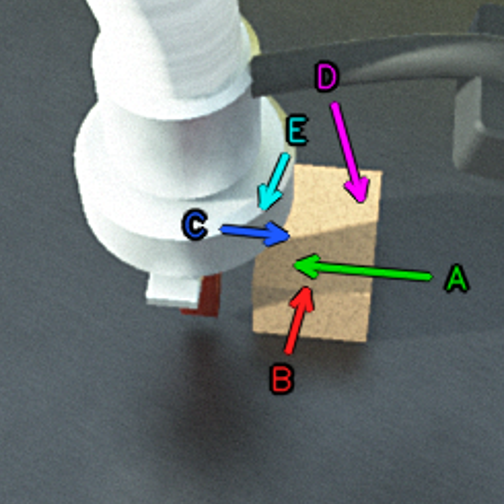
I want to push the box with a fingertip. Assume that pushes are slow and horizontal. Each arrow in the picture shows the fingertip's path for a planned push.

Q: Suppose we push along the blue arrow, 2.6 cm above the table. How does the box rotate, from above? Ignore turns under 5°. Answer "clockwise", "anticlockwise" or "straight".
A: straight
